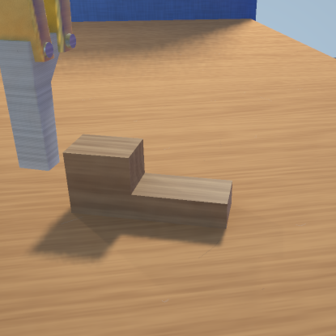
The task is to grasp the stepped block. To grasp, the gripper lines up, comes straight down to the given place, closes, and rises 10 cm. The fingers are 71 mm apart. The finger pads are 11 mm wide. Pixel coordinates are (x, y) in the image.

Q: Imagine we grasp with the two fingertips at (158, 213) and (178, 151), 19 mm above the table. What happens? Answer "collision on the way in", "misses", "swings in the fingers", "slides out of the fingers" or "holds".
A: misses
